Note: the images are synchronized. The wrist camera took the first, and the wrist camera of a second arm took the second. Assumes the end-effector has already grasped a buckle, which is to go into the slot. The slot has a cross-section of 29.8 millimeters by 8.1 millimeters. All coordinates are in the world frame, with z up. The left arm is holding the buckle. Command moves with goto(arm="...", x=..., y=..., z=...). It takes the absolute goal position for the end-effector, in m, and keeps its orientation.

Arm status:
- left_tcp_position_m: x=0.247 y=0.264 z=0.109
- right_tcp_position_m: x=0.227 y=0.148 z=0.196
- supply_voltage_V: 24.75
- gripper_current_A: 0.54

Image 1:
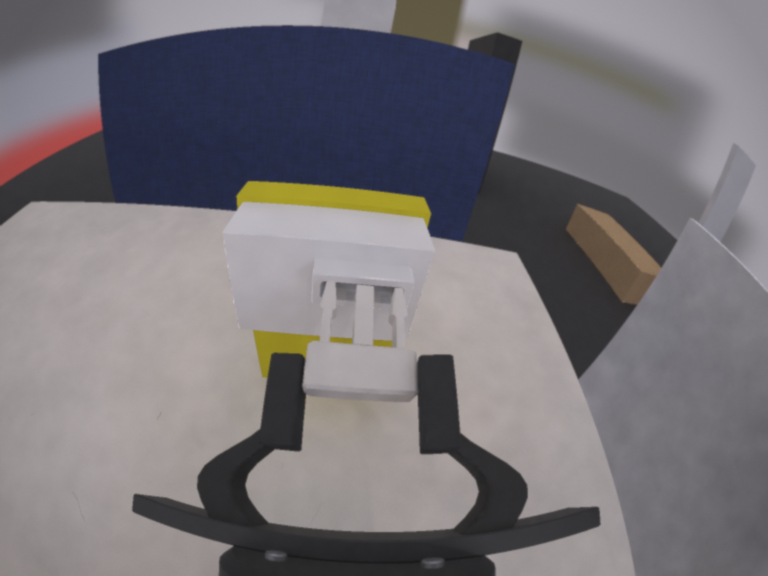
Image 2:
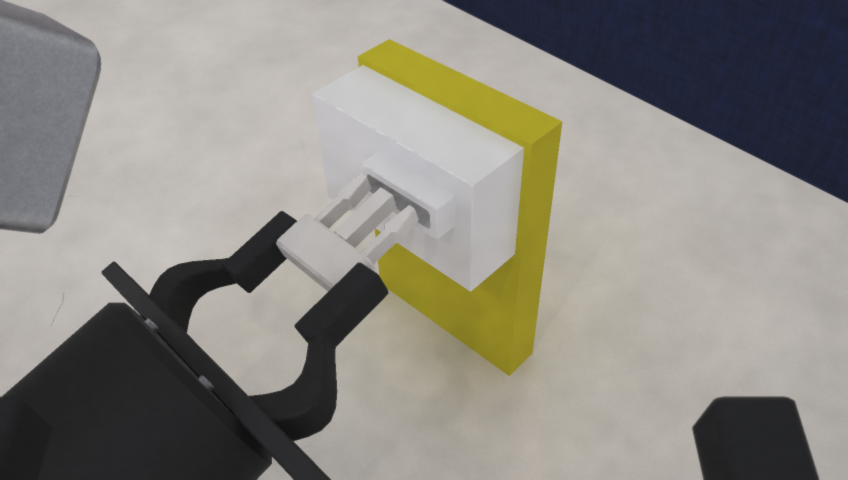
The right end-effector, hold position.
goto(arm="right", x=0.227, y=0.148, z=0.196)
